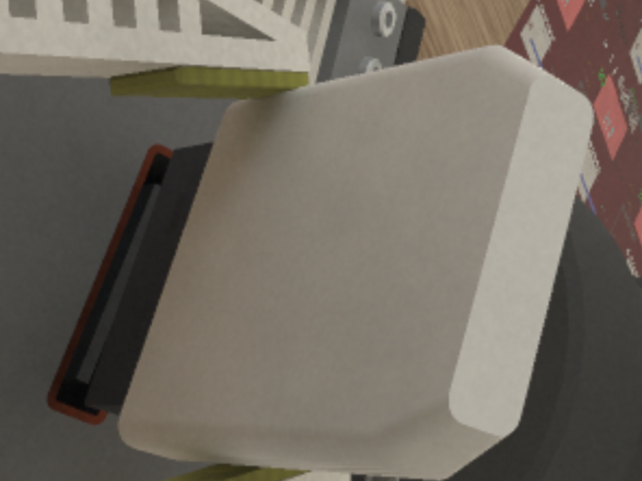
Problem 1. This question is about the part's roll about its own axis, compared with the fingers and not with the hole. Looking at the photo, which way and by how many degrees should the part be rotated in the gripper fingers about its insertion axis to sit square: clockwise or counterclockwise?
counterclockwise, 26°
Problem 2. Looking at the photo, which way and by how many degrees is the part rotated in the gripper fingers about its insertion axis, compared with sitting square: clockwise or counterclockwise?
clockwise, 26°
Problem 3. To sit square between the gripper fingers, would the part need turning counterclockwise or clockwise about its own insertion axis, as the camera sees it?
Counterclockwise
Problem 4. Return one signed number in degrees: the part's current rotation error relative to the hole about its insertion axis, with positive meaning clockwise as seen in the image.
-4
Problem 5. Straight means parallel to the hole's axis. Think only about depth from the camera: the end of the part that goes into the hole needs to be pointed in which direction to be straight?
Toward the camera
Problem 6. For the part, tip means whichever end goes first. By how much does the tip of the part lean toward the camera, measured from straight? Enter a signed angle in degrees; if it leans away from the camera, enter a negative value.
-4°
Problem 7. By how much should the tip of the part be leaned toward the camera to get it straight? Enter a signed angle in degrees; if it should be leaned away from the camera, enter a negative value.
4°
